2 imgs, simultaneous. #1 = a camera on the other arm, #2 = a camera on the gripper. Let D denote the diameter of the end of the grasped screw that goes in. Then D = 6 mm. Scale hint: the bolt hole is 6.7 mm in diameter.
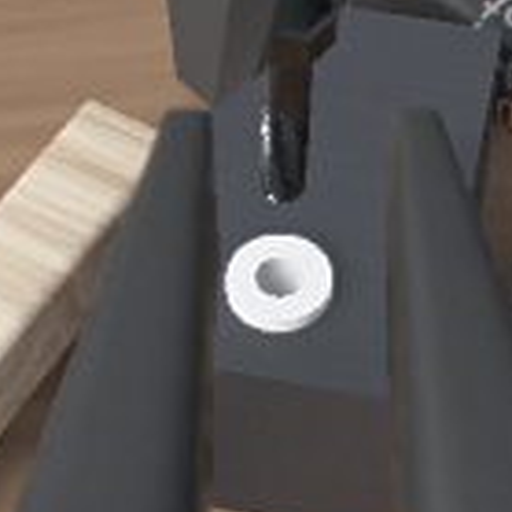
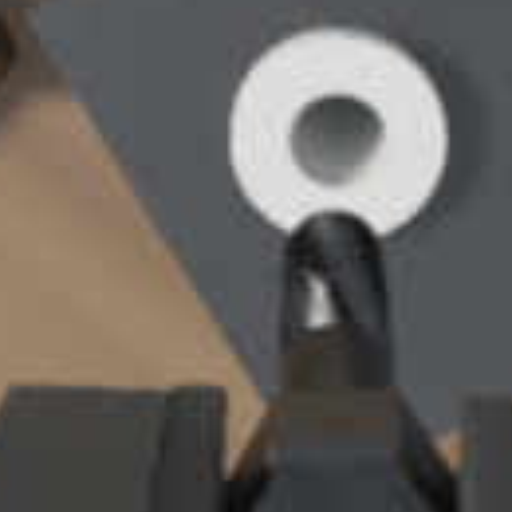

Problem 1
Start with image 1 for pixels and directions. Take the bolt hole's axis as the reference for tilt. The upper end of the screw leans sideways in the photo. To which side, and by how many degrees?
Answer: Right, 2°
